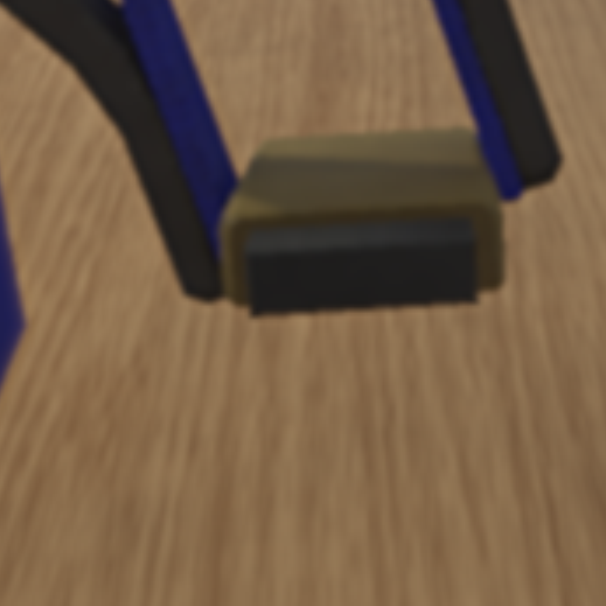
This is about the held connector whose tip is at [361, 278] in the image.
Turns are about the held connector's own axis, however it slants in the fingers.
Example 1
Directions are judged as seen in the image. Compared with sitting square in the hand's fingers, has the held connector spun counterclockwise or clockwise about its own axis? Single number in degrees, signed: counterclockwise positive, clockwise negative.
-16
